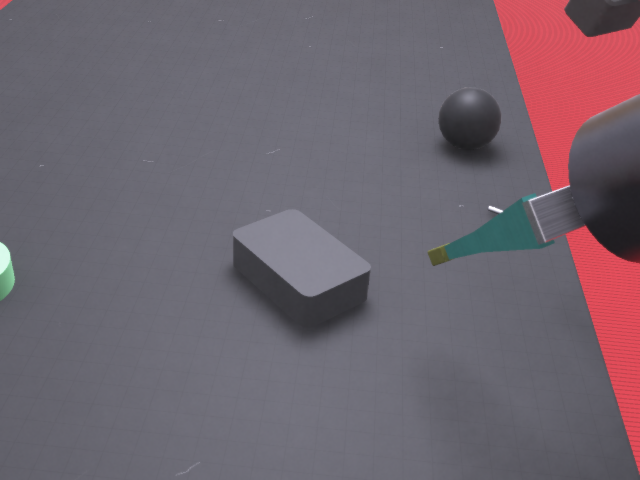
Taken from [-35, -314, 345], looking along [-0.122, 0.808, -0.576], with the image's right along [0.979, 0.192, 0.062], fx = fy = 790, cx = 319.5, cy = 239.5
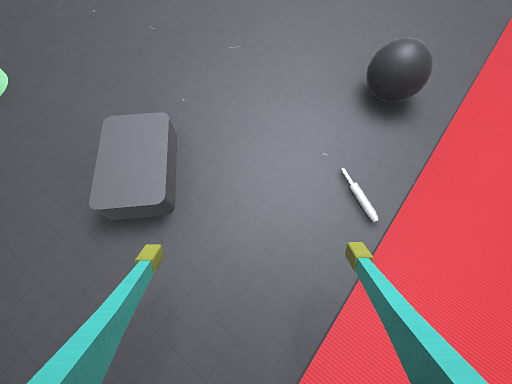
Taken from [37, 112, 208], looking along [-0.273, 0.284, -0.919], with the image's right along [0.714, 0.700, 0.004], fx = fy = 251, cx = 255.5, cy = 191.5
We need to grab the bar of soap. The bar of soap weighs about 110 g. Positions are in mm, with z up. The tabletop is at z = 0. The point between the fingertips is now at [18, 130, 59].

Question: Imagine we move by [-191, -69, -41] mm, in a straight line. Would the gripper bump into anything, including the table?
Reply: Yes.
